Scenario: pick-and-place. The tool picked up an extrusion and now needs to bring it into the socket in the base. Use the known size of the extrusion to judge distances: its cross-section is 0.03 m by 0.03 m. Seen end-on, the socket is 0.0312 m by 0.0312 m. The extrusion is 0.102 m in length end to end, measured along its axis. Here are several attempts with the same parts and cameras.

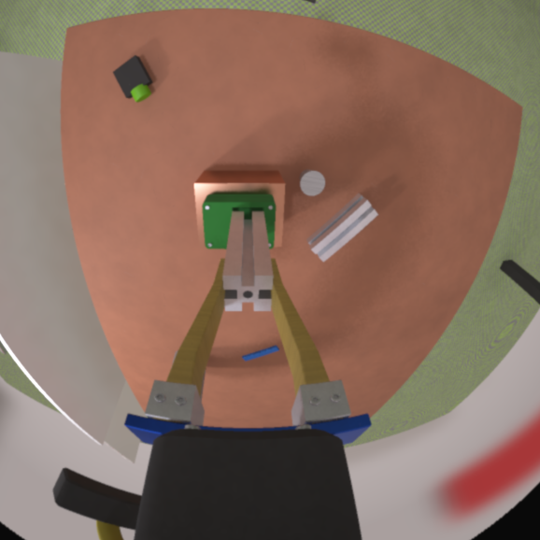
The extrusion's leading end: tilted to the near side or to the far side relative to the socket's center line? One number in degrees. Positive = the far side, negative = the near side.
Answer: 0

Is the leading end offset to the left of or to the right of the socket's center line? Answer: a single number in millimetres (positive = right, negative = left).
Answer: 0.0

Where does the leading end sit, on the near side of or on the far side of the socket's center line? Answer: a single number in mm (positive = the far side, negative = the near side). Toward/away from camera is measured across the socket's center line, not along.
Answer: 0.0

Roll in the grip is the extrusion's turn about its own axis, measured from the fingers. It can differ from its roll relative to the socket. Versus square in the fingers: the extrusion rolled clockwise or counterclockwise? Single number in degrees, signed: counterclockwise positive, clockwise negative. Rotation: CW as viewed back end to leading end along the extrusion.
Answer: 0

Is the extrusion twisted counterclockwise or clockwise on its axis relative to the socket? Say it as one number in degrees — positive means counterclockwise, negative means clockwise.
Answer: 0

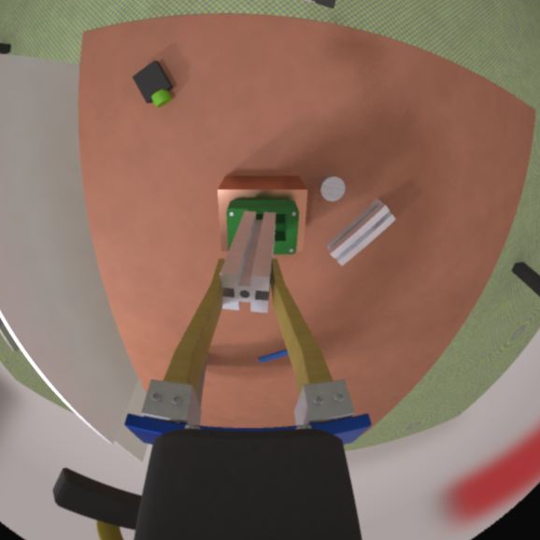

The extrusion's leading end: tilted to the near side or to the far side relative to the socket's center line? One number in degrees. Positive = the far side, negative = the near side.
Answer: +1

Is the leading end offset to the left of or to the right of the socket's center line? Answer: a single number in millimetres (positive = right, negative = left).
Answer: -11.5

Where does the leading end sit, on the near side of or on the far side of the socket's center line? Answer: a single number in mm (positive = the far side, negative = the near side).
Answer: -7.4

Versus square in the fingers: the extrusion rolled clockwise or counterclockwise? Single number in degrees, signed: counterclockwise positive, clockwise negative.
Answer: 0

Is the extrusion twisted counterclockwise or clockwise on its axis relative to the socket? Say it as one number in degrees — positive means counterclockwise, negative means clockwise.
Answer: -1

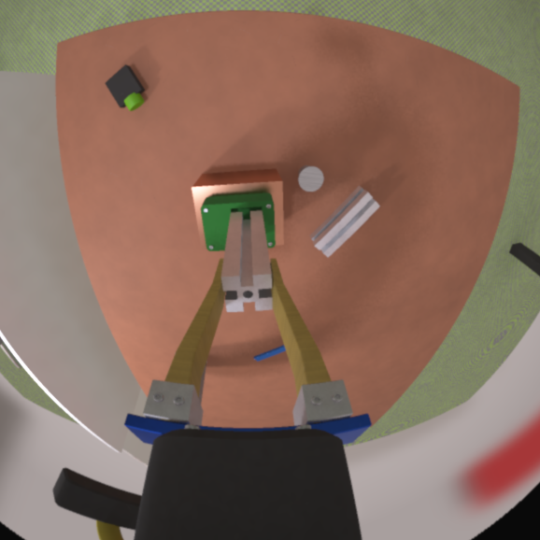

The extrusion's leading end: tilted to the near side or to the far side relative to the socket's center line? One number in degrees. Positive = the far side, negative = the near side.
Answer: 0

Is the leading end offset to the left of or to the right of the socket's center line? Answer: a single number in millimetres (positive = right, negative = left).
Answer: +0.1

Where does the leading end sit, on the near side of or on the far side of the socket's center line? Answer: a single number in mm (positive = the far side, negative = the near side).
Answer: +0.2

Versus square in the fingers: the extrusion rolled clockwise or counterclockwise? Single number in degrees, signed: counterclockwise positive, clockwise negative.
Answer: +4

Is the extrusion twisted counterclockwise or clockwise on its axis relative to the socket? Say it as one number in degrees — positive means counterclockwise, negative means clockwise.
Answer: 0

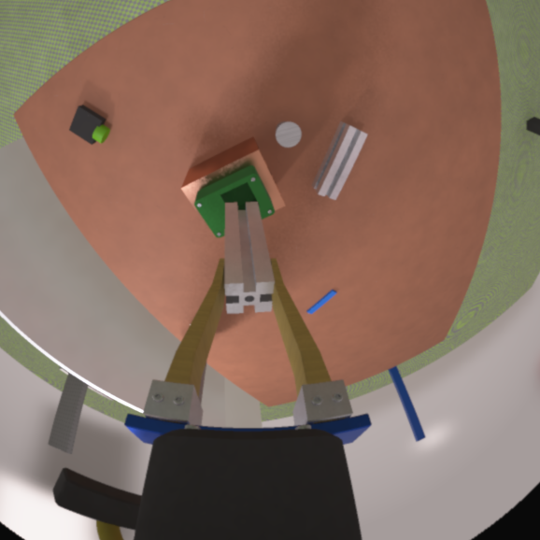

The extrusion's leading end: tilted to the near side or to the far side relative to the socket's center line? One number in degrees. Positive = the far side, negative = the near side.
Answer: 0

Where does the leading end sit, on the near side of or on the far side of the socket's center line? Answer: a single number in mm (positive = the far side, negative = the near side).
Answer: +2.6

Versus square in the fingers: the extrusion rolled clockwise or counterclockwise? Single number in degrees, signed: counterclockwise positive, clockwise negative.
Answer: 0

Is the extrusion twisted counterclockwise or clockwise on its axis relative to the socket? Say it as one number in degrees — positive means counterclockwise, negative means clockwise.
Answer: -26

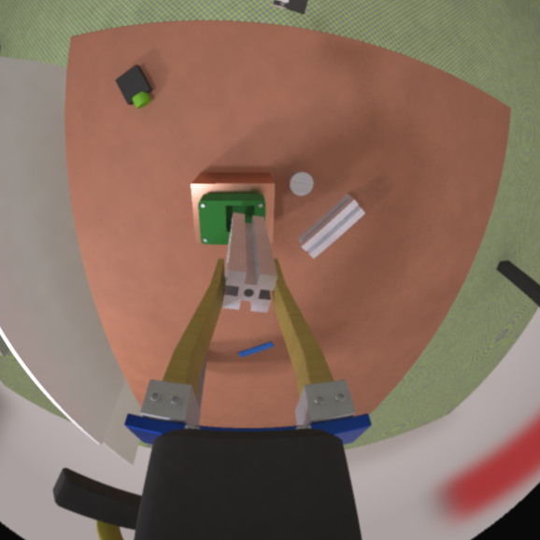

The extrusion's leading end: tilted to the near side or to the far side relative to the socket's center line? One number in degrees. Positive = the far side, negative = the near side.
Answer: +2

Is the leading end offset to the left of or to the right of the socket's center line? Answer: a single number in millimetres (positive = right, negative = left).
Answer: +6.4

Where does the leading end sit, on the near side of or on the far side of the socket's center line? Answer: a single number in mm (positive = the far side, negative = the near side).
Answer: -2.3

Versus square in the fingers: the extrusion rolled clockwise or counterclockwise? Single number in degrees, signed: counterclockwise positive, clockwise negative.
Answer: -10

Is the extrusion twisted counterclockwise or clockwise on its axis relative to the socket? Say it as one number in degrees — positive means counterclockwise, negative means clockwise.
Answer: -10

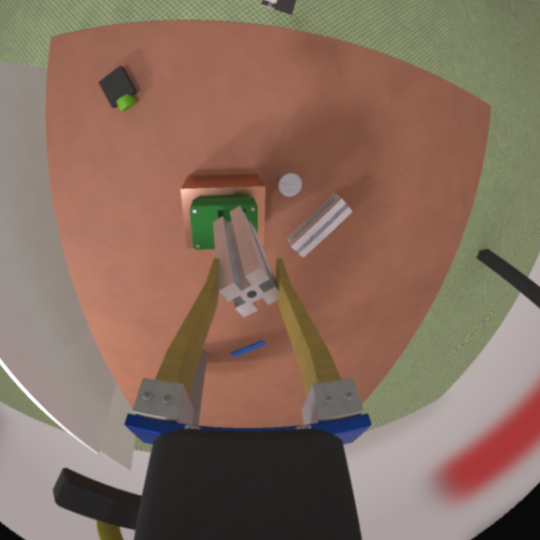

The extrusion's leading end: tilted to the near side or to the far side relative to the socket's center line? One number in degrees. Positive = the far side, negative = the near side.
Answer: 0

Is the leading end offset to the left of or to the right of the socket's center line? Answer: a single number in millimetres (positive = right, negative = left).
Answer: +1.6

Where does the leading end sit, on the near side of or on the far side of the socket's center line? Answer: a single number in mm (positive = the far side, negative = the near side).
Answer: -9.8

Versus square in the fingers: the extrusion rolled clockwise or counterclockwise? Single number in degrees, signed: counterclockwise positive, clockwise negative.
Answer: +30

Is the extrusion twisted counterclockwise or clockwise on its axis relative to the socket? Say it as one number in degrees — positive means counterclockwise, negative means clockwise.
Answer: +31

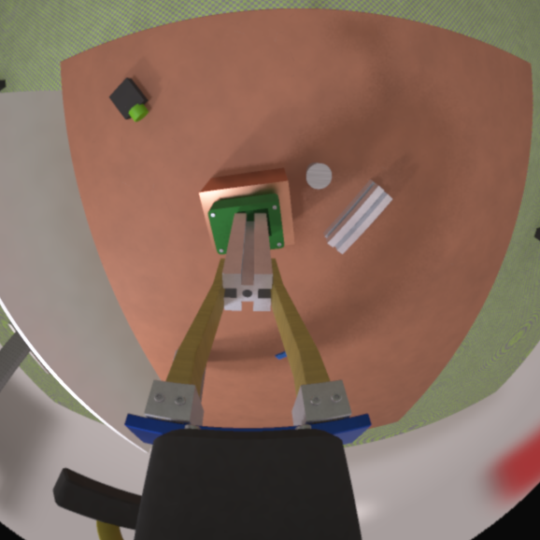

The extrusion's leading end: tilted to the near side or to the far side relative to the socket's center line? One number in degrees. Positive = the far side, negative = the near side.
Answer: +3

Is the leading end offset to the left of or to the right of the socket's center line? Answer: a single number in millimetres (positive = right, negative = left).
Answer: -3.8

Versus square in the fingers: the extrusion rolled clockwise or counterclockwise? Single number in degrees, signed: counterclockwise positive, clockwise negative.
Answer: 0

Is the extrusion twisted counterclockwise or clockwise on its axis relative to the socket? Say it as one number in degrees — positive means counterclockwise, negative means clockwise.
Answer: -9

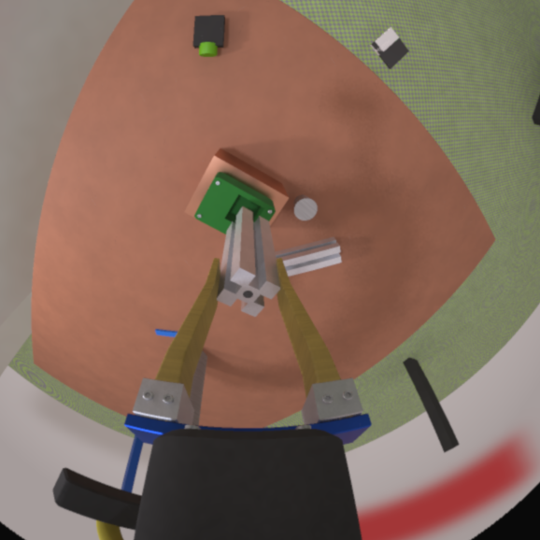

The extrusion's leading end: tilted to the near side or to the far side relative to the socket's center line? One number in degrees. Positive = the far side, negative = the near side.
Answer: 0

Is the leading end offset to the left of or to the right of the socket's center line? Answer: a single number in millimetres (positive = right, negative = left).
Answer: +3.6

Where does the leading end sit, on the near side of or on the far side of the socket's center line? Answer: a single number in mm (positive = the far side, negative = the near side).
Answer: +3.3

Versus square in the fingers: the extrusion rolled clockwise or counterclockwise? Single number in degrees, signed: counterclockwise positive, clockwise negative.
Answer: -32

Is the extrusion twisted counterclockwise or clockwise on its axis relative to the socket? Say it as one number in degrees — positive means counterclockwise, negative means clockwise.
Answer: -1
